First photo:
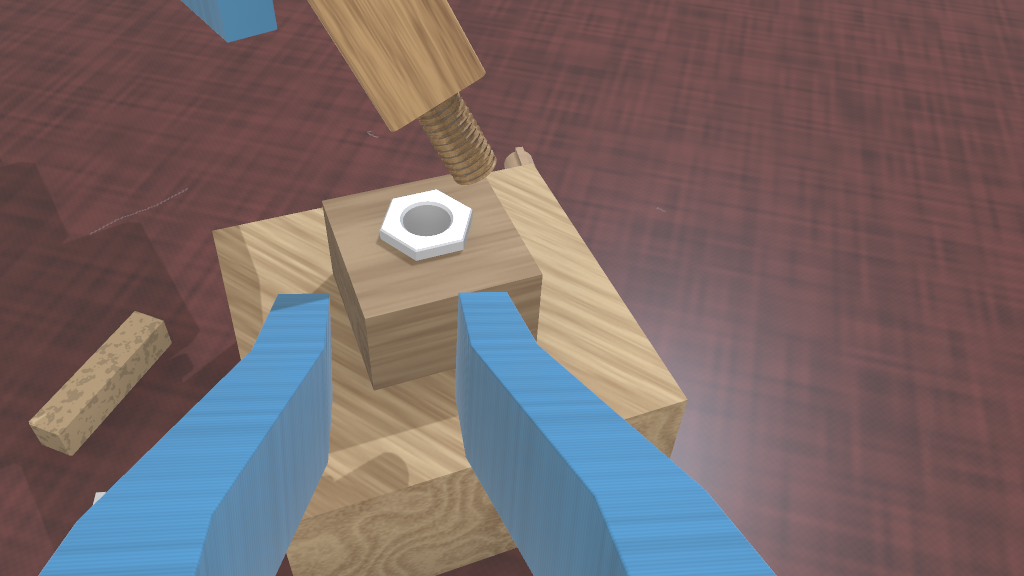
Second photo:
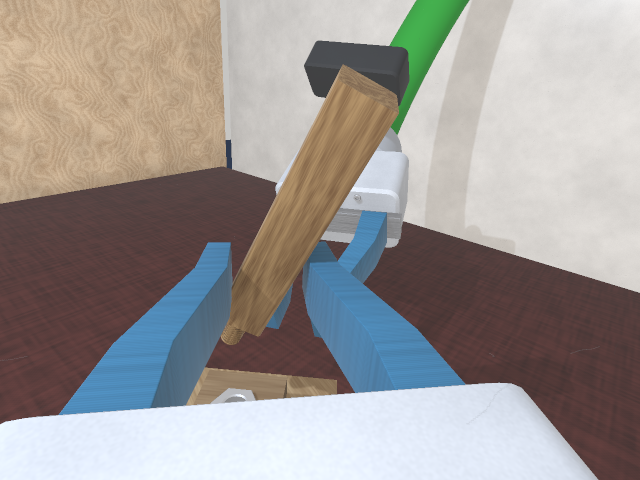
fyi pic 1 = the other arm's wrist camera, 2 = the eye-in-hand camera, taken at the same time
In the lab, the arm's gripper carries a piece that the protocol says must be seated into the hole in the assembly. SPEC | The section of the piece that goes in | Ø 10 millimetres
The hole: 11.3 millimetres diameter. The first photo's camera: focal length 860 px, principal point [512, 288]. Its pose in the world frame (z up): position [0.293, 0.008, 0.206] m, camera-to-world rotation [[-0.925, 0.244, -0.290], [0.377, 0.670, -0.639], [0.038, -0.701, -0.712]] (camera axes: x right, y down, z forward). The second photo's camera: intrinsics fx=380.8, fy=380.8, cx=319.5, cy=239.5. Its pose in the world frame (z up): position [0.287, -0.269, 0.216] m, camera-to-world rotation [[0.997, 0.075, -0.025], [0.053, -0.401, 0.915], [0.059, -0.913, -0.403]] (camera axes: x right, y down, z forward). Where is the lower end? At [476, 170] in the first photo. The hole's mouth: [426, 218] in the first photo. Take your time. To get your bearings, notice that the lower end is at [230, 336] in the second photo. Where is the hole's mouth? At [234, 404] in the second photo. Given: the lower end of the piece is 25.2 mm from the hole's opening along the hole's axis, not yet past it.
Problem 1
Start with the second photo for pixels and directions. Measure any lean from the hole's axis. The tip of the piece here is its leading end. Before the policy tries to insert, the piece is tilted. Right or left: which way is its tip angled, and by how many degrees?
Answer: Left, 18.6 degrees

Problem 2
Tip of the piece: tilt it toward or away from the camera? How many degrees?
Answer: Toward, 20.6°

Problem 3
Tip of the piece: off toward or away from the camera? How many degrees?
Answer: Away, 20.6°

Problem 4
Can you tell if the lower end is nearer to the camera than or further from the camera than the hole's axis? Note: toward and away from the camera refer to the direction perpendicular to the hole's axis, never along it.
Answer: further

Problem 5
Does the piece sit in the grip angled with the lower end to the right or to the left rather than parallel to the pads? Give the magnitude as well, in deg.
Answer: 20.2 degrees left
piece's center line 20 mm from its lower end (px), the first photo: [428, 90]
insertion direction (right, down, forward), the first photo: [-0.04, 0.70, 0.71]
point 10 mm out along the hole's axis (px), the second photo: [234, 388]
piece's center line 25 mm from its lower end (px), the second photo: [247, 305]
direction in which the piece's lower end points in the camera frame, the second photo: [-0.44, 0.69, 0.58]
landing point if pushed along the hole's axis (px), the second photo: [232, 376]
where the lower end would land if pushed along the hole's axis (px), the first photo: [475, 259]

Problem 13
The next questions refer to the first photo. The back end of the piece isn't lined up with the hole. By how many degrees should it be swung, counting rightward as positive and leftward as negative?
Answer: +26.9°
